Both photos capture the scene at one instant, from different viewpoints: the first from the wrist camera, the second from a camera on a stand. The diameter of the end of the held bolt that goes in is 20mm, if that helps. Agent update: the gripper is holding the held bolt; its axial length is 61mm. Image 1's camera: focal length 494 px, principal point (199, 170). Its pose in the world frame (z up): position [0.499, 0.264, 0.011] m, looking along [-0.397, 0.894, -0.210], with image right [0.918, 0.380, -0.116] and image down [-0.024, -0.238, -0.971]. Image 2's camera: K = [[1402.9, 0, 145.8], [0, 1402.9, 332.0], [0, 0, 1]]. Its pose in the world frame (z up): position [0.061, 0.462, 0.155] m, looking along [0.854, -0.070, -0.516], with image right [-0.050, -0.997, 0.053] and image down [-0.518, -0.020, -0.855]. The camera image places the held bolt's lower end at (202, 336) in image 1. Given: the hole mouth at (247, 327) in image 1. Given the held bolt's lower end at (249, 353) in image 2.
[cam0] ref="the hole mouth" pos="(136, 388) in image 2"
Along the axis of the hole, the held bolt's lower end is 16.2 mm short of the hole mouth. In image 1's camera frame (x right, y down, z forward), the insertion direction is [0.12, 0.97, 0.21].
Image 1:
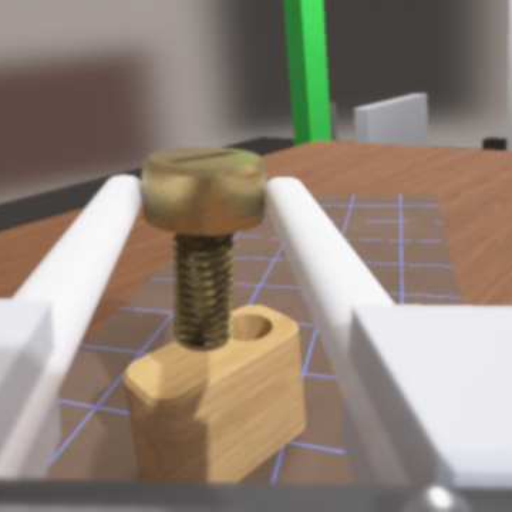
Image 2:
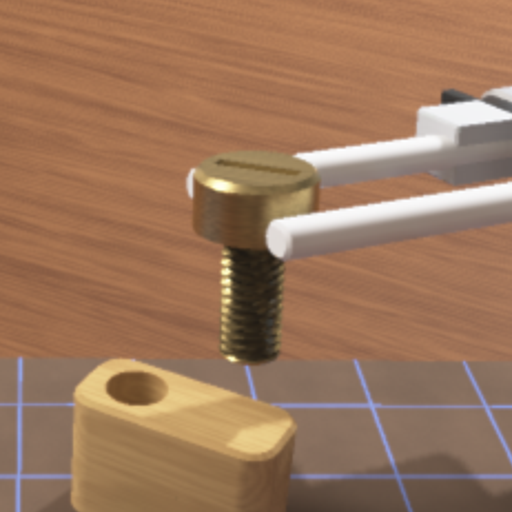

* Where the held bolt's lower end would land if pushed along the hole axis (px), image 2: (245, 395)
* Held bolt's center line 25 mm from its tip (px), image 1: (203, 266)
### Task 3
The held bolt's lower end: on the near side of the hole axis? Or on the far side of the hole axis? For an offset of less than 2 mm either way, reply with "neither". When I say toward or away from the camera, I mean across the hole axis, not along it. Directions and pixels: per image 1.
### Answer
Near side
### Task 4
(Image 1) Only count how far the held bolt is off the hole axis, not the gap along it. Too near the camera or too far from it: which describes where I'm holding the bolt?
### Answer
Too near the camera.
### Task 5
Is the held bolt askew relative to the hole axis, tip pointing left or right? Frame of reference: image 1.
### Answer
Left
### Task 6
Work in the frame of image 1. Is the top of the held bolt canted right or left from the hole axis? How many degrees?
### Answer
7° right
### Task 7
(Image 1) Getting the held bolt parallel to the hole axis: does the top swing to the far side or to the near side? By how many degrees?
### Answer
0°
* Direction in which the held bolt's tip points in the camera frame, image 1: [-0.01, 0.98, 0.22]
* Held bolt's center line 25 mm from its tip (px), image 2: (252, 279)
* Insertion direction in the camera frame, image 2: [-0.05, 0.85, 0.52]
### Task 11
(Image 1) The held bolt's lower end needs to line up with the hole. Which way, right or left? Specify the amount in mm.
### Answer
17 mm right
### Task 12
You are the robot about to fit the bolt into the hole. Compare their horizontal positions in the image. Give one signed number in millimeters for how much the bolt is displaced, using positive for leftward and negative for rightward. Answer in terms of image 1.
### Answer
+17 mm
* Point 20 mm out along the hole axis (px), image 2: (140, 334)
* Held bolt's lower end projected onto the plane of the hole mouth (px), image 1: (207, 379)
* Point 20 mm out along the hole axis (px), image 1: (242, 280)
